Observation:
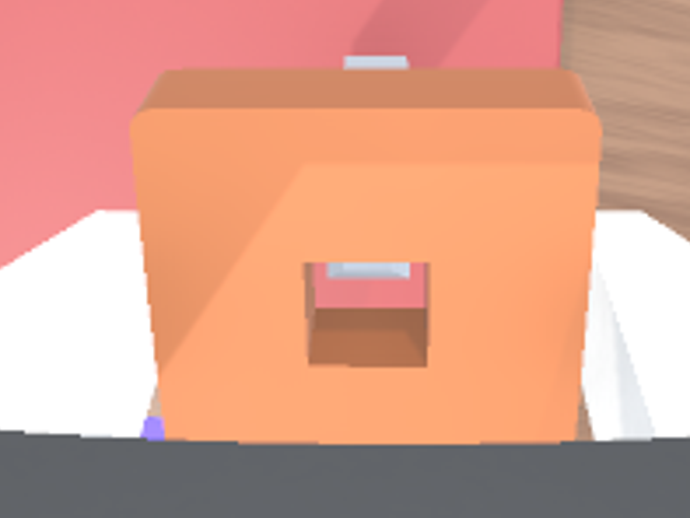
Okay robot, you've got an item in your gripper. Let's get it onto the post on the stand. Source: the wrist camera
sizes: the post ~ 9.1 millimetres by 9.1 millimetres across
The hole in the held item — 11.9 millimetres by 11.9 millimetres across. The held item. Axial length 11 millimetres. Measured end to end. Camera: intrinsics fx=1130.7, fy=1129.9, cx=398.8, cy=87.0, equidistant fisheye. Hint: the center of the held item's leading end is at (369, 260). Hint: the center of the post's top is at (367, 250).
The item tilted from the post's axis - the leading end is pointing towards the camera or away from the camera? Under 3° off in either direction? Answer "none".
none
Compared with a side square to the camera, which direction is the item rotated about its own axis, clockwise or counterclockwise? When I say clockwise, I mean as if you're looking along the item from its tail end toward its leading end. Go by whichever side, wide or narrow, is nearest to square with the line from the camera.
Counterclockwise
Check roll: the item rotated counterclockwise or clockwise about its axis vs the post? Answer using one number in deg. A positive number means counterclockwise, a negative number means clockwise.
0
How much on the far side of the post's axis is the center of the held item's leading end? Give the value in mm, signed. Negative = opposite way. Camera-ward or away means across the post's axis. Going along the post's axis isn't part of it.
+0.3
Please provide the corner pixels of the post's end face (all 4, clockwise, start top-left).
(343, 229), (391, 229), (391, 271), (344, 270)
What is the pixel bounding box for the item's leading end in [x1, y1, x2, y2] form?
[152, 68, 584, 420]
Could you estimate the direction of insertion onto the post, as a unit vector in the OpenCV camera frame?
[0.00, -0.34, 0.94]
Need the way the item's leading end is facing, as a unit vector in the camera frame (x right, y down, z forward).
[0.00, -0.34, 0.94]
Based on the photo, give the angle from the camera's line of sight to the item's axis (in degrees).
29
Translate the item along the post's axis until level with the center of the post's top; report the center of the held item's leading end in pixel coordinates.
(370, 253)
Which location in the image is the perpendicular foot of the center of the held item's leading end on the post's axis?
(367, 257)
